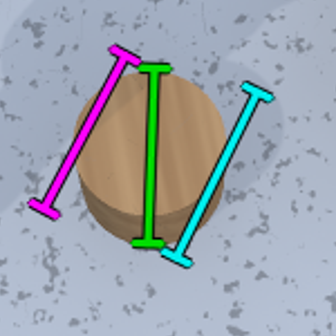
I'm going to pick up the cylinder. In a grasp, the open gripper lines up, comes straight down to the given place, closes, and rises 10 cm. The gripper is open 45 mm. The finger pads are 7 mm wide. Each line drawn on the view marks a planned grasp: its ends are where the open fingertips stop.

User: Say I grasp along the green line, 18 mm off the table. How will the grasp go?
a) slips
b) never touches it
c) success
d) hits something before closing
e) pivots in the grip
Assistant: c
